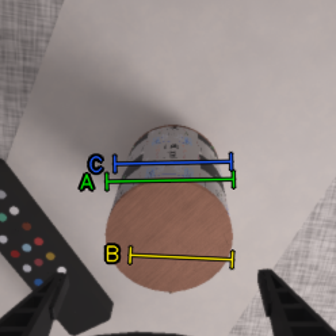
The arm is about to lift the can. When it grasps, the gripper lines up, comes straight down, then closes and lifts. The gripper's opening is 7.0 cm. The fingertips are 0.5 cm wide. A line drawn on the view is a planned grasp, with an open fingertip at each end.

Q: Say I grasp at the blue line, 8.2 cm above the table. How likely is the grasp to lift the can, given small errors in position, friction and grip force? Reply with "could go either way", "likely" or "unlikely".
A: unlikely
